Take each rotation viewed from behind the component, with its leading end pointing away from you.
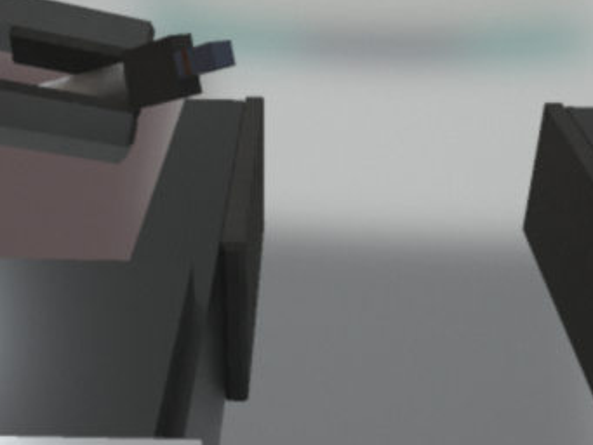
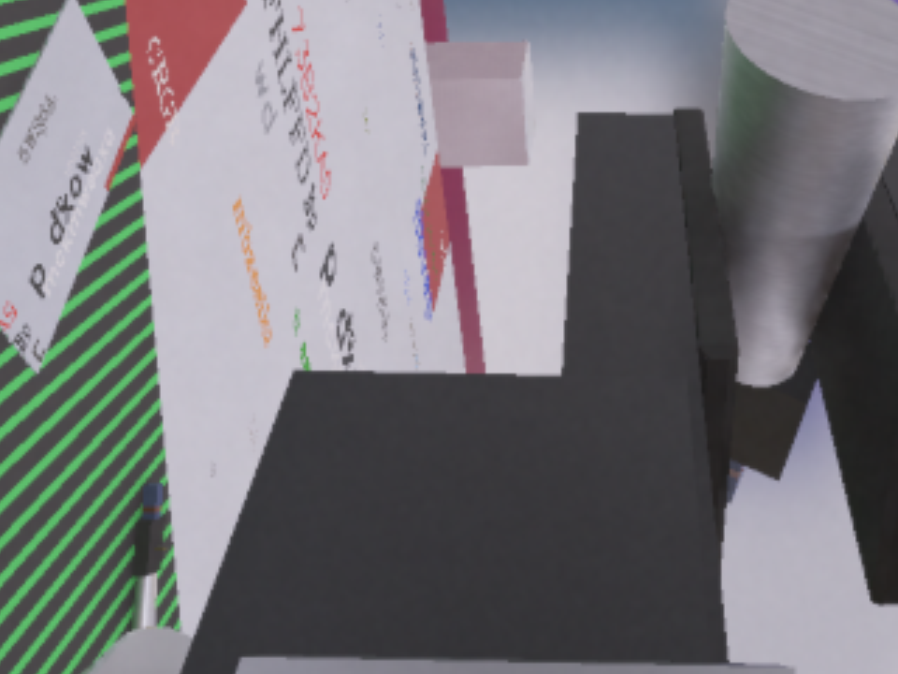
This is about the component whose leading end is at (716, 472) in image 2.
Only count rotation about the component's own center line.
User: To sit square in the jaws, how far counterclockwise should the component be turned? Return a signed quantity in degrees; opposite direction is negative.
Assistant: 24
